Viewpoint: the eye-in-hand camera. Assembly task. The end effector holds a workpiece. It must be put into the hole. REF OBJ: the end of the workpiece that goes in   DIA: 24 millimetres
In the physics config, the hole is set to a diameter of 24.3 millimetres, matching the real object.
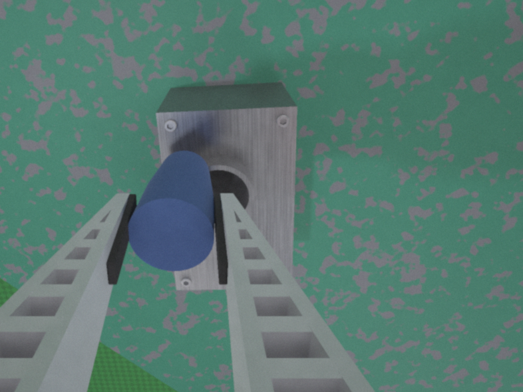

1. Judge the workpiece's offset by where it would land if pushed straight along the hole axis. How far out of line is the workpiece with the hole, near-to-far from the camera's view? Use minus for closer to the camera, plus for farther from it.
-9.4 mm

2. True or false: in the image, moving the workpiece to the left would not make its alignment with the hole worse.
False
